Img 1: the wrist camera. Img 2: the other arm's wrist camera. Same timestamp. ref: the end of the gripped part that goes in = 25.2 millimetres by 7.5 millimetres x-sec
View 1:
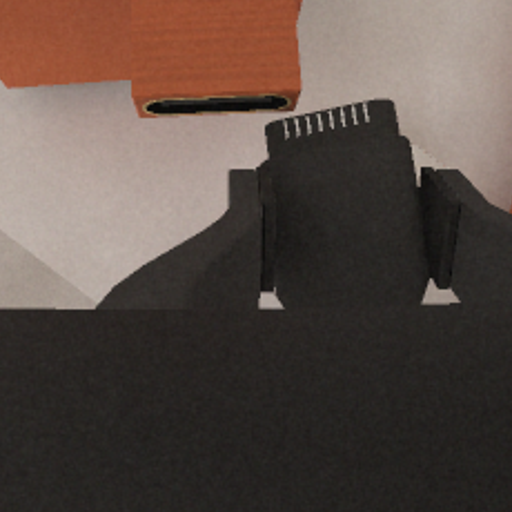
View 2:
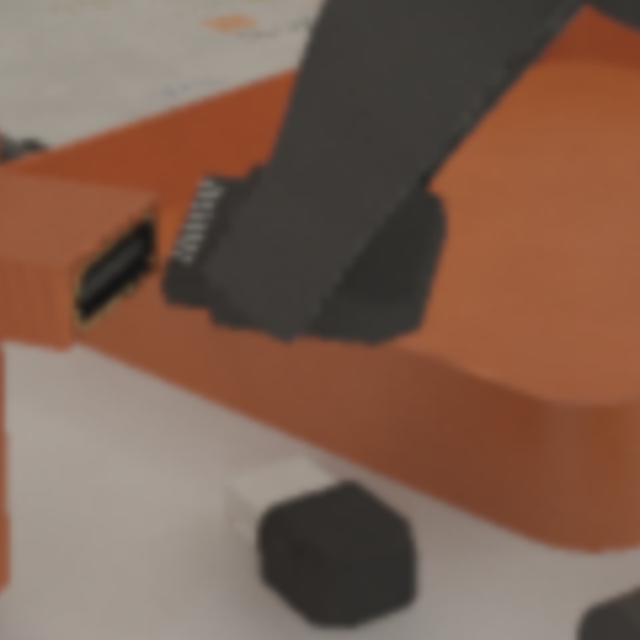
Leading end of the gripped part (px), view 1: (328, 114)
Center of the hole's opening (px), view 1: (216, 105)
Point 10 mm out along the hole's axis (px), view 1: (219, 158)
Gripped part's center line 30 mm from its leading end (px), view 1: (352, 274)
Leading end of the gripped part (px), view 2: (187, 237)
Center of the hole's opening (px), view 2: (116, 269)
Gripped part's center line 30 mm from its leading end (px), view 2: (378, 257)
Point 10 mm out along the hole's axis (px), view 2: (180, 279)
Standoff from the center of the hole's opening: 1.8 mm
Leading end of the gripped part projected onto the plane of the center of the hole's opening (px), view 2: (176, 236)
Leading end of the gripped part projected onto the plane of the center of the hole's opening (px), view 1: (327, 105)
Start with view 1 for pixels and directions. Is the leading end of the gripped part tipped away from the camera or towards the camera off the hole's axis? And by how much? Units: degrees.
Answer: 0 degrees
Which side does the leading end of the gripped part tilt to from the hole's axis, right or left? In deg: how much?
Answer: Left, 4 degrees
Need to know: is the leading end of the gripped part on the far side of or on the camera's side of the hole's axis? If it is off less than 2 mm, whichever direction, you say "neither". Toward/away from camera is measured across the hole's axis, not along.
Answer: Far side
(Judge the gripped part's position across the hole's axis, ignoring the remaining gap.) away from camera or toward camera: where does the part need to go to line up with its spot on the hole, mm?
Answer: toward camera, 4.7 mm
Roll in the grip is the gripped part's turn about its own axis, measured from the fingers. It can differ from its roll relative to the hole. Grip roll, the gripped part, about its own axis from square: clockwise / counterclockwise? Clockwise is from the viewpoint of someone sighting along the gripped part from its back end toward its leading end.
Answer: Counterclockwise
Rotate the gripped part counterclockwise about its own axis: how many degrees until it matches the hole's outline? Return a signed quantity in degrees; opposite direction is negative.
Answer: -22
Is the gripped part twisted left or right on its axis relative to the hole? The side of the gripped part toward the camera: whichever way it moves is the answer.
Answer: Left
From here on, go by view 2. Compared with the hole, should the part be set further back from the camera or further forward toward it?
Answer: Further forward
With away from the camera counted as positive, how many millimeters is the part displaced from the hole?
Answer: 20.1 mm
